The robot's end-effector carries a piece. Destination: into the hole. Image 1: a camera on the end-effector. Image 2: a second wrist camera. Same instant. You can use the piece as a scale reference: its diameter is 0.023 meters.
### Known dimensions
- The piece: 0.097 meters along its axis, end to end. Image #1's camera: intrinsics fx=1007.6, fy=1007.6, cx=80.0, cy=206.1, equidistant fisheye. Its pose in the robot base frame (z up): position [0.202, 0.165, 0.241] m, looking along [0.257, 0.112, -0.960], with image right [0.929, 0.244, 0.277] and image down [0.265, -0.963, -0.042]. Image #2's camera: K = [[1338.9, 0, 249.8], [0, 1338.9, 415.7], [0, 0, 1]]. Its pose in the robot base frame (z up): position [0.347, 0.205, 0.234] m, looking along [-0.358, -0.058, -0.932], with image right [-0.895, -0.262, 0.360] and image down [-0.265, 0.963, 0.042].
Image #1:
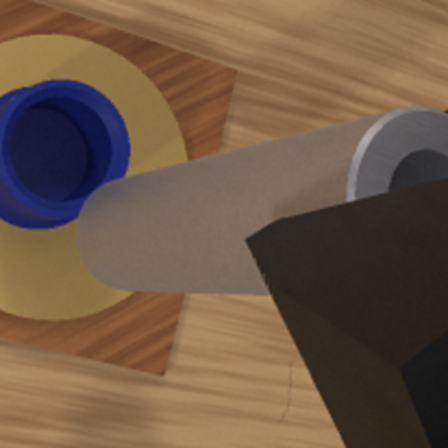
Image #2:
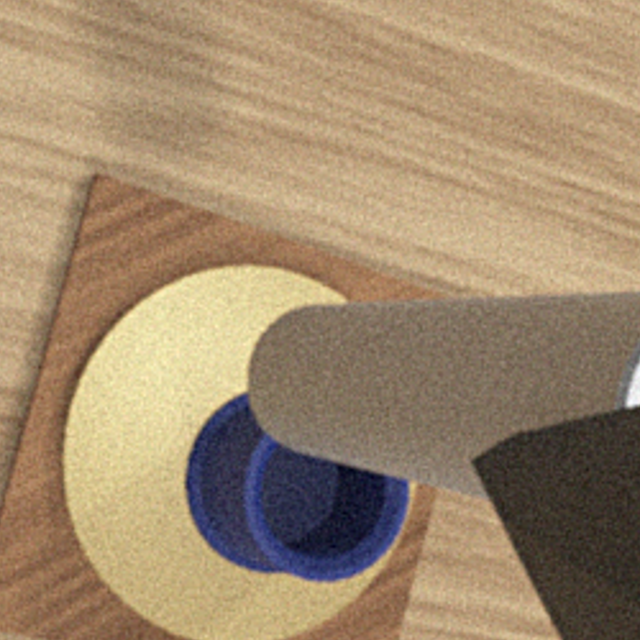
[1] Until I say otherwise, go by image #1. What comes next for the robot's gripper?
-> Tilt the piece's rear end 2.8° closer to the camera, pivoting on its tip. Shift the piece 20.5 mm up in the image and 5.6 mm closer to the camera. Then slide it straight in.
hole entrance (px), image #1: (63, 148)
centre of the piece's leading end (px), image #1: (129, 234)
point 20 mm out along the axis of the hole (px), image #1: (90, 138)
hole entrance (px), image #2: (329, 492)
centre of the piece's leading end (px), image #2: (317, 379)
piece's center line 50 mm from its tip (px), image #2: (472, 395)
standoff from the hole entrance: 15.6 mm
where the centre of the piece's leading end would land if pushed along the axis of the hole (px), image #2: (278, 377)
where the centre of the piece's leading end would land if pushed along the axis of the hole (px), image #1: (106, 235)
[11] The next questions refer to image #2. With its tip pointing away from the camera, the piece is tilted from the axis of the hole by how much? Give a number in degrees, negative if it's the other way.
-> 2.4
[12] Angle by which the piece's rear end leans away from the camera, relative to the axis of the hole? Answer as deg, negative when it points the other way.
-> -2.4
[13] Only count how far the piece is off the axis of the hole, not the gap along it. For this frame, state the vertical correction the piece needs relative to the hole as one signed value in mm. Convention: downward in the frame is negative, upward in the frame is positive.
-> -17.6 mm
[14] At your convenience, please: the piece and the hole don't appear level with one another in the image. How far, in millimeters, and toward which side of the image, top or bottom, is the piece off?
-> Toward the top, 17.6 mm
